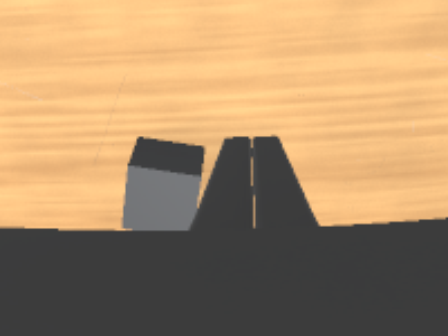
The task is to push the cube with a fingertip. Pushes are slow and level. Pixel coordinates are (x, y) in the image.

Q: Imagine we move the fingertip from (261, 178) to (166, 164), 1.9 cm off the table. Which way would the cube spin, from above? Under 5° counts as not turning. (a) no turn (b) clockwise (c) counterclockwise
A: c

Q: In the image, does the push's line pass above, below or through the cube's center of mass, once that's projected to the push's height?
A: Above it

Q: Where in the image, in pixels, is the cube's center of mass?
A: (164, 186)

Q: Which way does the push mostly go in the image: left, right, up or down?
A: left
